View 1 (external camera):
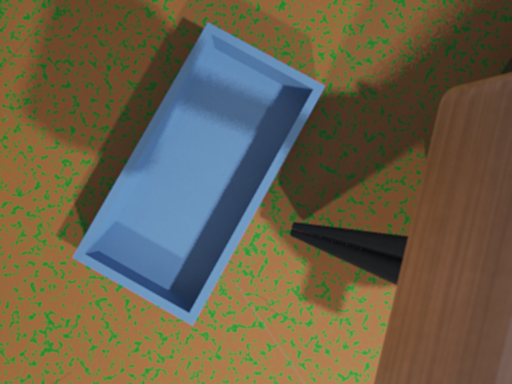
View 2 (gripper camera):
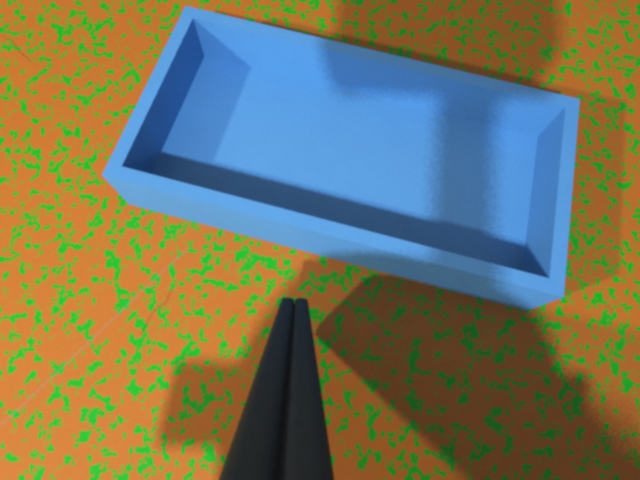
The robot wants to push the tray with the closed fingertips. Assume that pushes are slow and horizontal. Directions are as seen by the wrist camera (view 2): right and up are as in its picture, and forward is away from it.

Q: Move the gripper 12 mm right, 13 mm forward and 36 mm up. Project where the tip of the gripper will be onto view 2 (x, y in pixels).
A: (337, 187)

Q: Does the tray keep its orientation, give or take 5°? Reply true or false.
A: true
